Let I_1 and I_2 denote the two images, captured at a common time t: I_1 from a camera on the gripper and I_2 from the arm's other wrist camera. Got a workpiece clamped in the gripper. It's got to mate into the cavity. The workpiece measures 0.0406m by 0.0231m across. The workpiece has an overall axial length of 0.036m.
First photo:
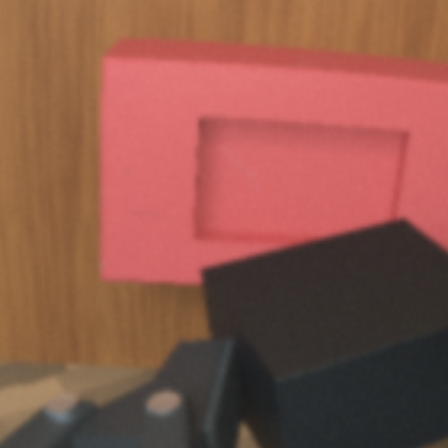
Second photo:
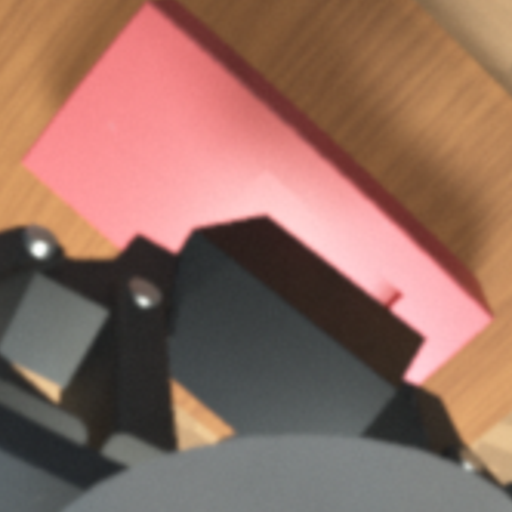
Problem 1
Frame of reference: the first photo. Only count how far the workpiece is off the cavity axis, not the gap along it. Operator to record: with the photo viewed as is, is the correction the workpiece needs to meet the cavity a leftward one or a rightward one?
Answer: Rightward
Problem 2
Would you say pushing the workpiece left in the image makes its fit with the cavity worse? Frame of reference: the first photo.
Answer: Yes
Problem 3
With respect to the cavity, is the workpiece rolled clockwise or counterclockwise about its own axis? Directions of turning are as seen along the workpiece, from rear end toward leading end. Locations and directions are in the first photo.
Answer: counterclockwise
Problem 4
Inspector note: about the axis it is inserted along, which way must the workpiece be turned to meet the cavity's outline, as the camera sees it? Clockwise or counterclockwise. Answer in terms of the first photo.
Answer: clockwise
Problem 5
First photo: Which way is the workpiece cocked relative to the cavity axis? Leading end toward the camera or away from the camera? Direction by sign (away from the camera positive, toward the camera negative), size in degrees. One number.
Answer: -6
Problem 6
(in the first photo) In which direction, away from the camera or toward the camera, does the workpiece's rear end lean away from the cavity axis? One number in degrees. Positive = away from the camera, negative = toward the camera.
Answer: +6
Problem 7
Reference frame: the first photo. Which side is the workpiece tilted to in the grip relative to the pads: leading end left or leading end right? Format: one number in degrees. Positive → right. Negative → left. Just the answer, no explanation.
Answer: -26
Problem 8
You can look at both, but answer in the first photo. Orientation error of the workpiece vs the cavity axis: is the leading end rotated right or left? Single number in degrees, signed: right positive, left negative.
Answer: -18
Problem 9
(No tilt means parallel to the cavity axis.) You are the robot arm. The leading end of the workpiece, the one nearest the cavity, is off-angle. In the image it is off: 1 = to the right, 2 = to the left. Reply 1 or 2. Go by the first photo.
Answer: 2
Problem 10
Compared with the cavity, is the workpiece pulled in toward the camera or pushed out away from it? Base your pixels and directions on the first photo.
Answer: Pushed out
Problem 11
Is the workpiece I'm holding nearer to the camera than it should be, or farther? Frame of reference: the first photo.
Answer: It's farther than it should be.
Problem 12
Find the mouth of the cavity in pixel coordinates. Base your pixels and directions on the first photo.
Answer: (299, 185)
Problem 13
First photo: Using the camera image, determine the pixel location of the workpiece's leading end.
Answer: (309, 295)
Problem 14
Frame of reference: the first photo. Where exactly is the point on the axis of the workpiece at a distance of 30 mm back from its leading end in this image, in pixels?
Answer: (386, 381)
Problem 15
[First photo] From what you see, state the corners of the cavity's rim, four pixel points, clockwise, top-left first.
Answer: (199, 115), (409, 131), (391, 250), (192, 240)
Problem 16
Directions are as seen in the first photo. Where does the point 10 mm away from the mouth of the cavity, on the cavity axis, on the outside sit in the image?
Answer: (303, 201)
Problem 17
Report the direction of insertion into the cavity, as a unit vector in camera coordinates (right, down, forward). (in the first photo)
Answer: [-0.14, -0.46, 0.88]
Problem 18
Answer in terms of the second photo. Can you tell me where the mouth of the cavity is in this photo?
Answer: (296, 274)
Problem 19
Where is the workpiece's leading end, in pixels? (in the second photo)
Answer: (313, 319)
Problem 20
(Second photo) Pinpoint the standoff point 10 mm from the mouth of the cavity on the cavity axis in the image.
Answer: (293, 289)
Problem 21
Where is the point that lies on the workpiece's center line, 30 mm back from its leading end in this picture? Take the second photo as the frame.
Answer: (264, 354)
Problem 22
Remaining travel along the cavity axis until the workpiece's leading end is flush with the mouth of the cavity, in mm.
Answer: 38.6 mm
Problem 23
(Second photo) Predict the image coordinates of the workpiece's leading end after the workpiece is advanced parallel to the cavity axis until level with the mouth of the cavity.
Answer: (319, 254)
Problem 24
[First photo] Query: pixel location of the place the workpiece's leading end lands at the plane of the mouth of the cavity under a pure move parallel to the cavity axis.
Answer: (294, 218)
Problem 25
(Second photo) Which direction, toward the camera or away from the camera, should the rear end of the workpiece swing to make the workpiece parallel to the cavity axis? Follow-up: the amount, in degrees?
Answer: away, 11°
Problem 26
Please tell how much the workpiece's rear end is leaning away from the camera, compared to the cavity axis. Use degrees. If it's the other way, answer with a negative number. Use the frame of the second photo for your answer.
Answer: -11
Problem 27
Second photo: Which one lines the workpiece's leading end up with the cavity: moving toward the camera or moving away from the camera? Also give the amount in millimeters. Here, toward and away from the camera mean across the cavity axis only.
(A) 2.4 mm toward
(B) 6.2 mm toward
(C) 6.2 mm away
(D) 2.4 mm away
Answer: C
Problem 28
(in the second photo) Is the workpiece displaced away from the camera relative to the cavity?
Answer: No
